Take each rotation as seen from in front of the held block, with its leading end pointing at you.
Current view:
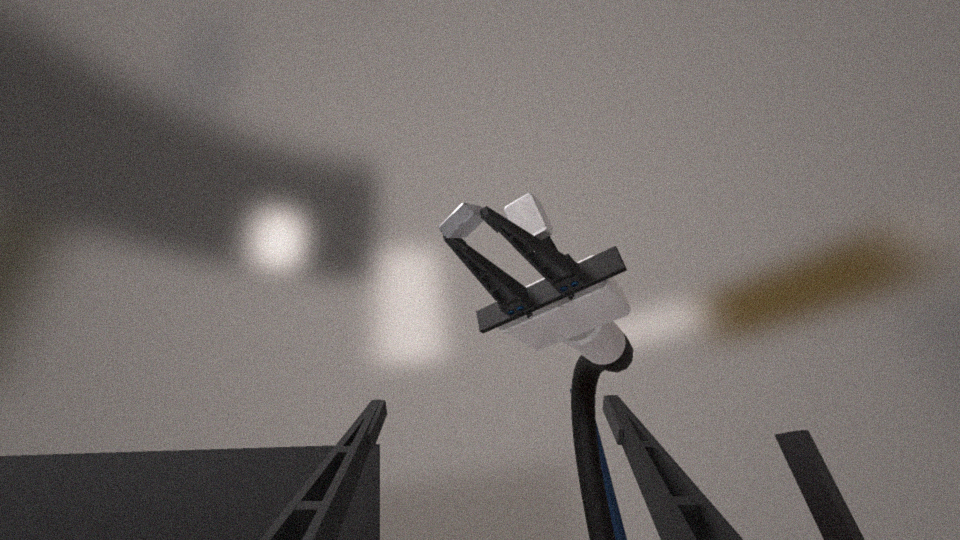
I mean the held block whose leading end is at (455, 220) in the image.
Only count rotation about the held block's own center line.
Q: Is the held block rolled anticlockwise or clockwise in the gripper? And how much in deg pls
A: anticlockwise, 14.3°
